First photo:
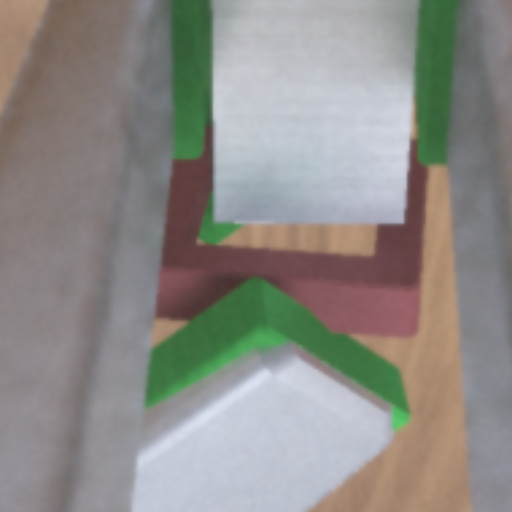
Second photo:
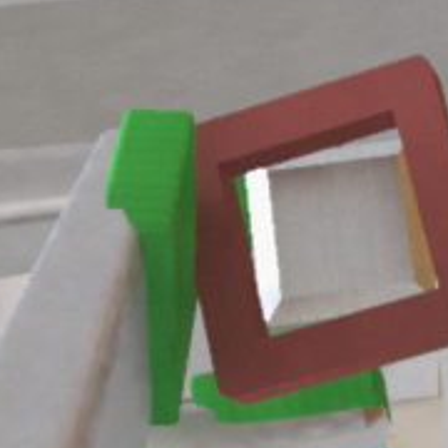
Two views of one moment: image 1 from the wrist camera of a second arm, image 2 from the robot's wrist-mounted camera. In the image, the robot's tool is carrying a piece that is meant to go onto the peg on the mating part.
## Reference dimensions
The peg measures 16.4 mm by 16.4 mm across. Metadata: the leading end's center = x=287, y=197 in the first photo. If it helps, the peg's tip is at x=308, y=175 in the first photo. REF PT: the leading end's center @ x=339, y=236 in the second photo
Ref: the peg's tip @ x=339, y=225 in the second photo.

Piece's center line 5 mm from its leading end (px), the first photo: x=286, y=244
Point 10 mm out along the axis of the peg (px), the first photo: x=305, y=254
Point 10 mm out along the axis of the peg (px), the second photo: x=332, y=196
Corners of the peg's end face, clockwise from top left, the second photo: x=265, y=171, x=396, y=153, x=414, y=281, x=280, y=299
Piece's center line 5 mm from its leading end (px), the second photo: x=325, y=224
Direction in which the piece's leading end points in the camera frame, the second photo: [0.23, 0.26, 0.94]
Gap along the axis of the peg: 2.8 mm
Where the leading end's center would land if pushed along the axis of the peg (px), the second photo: x=341, y=244
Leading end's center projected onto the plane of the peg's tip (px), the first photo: x=288, y=175
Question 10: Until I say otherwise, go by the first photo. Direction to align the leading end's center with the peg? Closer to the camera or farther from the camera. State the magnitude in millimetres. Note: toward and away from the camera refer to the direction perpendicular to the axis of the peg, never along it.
0.1 mm farther
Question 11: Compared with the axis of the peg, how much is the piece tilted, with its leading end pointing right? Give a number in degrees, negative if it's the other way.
0
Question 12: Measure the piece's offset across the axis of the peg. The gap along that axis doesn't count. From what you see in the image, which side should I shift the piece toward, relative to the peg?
The right
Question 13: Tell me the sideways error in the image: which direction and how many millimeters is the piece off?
Left, 1.8 mm
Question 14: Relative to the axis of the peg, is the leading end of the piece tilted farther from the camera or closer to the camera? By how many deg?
11° farther
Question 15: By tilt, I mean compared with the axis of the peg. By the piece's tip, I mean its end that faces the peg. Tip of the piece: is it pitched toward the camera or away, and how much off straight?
Away, 11°
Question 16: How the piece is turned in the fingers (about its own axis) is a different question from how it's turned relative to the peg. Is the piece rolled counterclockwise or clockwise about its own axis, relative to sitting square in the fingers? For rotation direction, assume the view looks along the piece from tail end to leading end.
Counterclockwise
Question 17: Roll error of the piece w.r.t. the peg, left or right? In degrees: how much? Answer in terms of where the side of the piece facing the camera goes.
6° left
